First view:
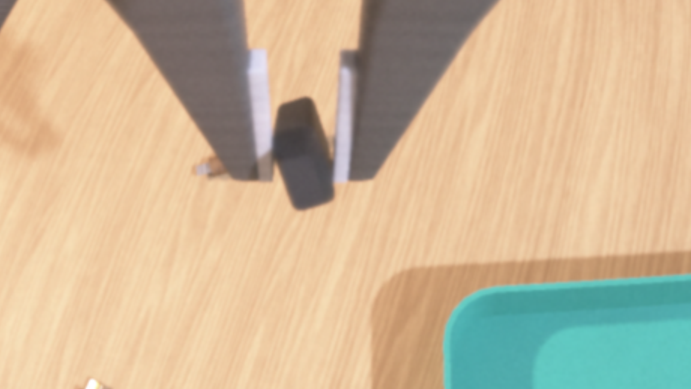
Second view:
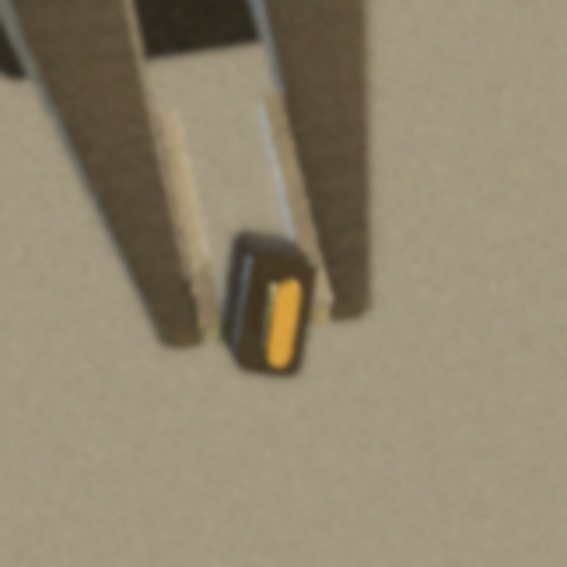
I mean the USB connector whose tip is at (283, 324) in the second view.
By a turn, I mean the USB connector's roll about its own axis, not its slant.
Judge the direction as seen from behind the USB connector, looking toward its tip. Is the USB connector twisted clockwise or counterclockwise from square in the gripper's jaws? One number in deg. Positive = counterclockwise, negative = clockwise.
18
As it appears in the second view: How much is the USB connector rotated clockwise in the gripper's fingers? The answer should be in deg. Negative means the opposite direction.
18
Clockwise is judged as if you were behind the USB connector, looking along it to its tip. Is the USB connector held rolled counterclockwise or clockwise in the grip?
Counterclockwise
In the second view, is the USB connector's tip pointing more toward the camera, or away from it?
Toward
